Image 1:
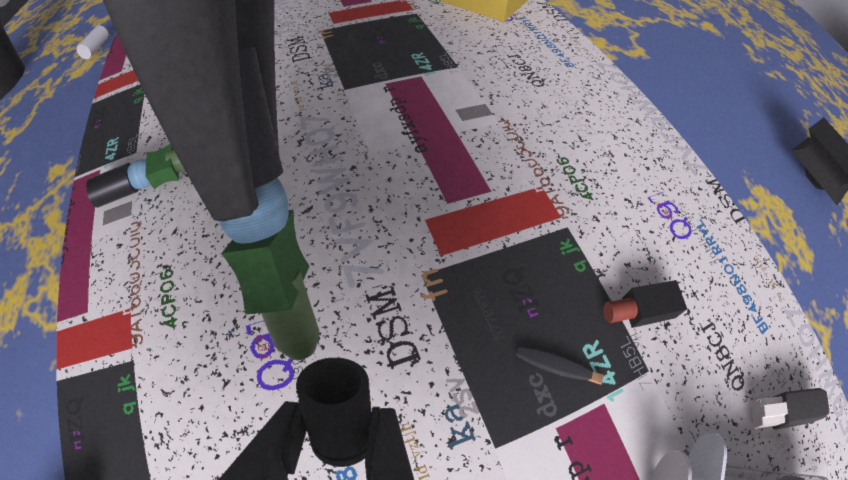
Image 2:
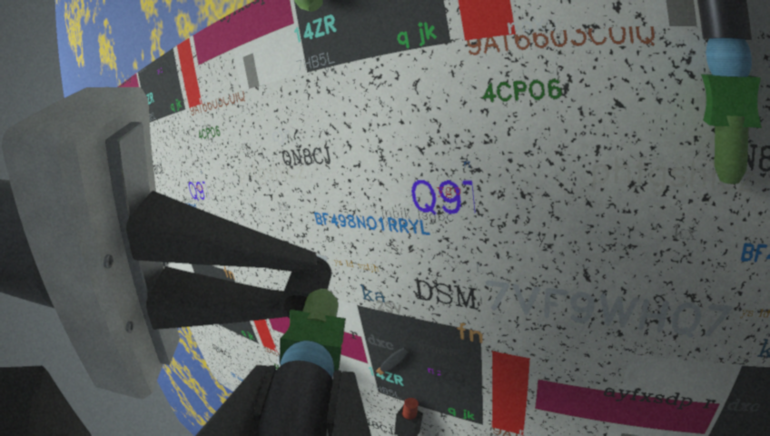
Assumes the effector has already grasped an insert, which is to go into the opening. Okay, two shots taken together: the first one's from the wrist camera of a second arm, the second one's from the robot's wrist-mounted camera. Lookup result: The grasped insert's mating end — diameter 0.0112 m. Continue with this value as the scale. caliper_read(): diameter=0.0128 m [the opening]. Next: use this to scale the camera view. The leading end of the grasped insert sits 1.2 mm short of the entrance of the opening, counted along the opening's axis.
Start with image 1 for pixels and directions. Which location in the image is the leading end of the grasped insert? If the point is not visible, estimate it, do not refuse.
(301,350)
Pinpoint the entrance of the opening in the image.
(332,382)
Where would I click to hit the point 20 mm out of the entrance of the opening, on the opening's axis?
(321,311)
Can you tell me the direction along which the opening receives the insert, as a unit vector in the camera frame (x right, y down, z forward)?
[-0.02, 0.88, 0.48]
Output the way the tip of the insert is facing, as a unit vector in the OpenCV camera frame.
[0.15, 0.89, 0.44]
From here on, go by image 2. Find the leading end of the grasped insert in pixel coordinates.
(324,297)
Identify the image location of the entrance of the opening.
(300,308)
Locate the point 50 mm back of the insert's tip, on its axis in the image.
(298,404)
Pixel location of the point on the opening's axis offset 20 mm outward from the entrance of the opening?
(287,348)
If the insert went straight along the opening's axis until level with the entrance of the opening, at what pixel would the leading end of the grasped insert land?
(324,295)
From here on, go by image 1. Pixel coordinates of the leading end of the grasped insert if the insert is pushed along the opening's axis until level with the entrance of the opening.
(302,353)
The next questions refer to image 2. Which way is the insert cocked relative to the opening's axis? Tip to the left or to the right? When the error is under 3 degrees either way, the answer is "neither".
neither
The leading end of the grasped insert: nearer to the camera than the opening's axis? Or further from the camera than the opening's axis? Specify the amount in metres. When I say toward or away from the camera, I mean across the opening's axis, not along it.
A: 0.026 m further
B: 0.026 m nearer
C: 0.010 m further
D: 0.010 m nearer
D
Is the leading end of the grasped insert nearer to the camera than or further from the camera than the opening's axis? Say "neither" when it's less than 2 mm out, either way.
nearer
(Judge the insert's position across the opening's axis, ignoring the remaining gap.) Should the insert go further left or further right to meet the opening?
left
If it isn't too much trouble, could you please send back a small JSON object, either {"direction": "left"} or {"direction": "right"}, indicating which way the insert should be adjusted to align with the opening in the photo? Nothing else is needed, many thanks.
{"direction": "left"}
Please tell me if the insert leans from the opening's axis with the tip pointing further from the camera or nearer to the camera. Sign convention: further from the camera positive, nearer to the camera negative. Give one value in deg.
10
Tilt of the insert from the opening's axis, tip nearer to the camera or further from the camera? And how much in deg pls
further, 10 degrees
